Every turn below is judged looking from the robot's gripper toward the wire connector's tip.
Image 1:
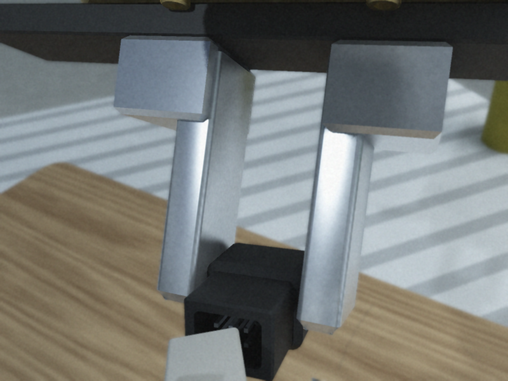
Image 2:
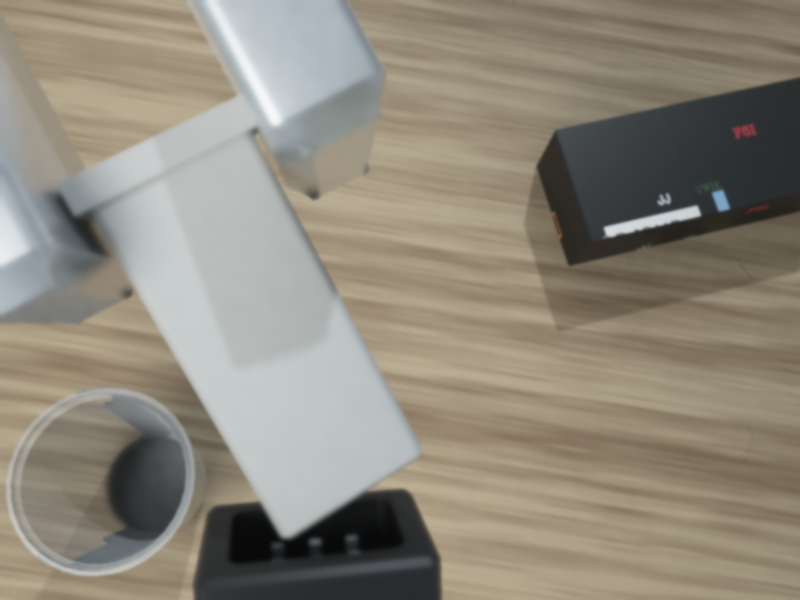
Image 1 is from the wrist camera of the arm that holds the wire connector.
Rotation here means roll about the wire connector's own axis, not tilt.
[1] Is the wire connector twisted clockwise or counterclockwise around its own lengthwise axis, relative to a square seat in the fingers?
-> counterclockwise
